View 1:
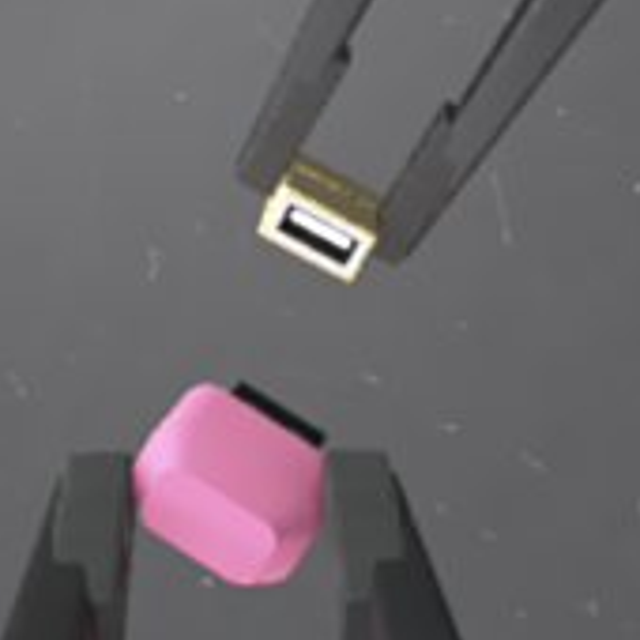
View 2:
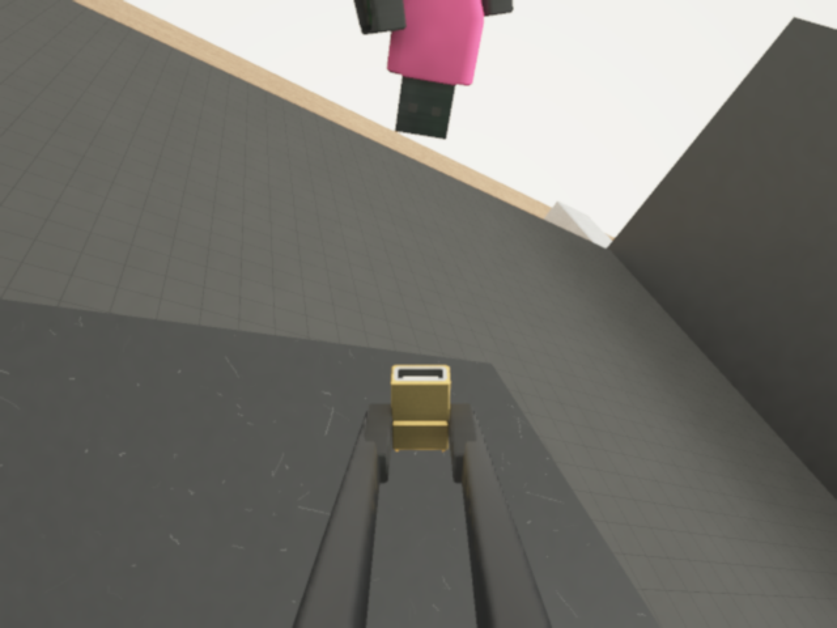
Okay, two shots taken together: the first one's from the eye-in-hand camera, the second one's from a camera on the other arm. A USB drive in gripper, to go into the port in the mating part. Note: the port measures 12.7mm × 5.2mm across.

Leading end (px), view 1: (275, 421)
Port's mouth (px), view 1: (317, 235)
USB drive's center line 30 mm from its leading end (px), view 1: (208, 523)
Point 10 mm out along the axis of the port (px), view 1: (314, 255)
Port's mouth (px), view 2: (420, 373)
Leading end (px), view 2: (420, 134)
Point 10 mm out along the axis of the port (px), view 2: (420, 342)
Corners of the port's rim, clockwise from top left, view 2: (397, 368), (442, 368), (443, 379), (397, 379)
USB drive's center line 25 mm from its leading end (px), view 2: (439, 11)
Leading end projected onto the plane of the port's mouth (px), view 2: (420, 367)
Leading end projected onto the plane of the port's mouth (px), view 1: (308, 252)
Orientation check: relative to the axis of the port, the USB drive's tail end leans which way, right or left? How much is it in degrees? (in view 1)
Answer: Left, 8 degrees
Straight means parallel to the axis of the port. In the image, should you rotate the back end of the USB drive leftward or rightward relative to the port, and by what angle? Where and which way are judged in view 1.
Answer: Rightward, 8°
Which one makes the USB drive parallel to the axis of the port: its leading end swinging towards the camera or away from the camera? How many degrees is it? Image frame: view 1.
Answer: Towards, 3 degrees
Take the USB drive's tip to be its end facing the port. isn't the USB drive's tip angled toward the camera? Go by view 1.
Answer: no
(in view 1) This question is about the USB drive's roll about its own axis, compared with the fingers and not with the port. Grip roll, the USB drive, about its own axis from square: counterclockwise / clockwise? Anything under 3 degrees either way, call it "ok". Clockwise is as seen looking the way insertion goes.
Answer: Clockwise
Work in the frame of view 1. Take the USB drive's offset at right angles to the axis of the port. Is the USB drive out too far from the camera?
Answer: Yes
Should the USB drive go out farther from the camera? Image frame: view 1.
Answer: No
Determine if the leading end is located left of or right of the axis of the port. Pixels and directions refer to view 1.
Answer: Left
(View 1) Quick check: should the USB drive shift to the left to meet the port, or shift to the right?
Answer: It should shift to the right.
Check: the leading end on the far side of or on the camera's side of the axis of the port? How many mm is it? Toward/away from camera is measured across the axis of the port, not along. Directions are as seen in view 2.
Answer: Far side, 3.2 mm
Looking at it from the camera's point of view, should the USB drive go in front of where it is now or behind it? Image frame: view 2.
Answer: front
